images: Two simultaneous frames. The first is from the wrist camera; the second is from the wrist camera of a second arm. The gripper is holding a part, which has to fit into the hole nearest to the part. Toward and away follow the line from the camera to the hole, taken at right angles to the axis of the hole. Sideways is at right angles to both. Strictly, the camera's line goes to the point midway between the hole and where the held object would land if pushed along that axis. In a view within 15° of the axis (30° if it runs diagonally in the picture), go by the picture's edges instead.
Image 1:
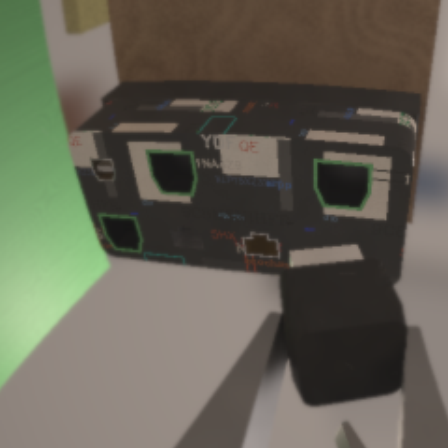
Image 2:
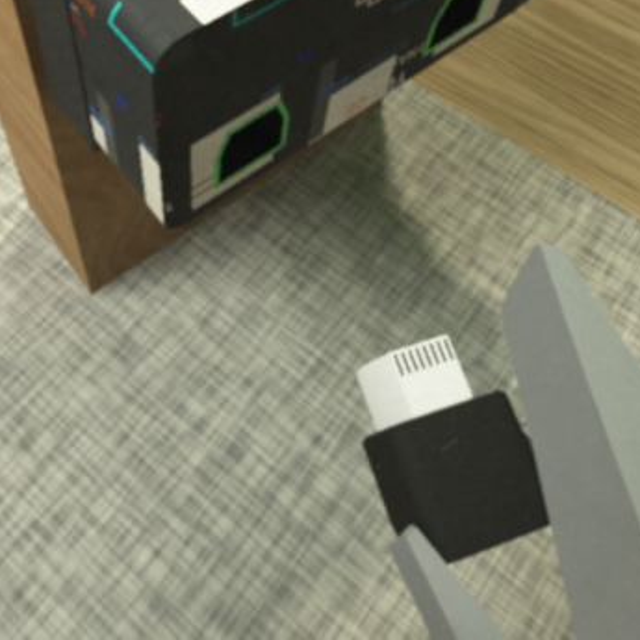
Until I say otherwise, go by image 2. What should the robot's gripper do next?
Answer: Swing the part's tail end 21.7 degrees right and 2.2 degrees to the near side, pivoting on its tip. Shift the part 4.8 mm right and 4.6 mm to the near side. Then push it straight in.
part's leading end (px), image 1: (324, 275)
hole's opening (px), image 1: (342, 185)
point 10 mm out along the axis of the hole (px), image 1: (337, 204)
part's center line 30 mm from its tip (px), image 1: (352, 365)
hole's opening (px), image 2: (252, 142)
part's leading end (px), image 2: (405, 351)
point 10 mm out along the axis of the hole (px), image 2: (285, 178)
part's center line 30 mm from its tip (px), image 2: (479, 541)
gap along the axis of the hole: 46.2 mm
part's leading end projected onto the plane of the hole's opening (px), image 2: (240, 166)
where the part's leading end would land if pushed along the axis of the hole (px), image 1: (351, 169)
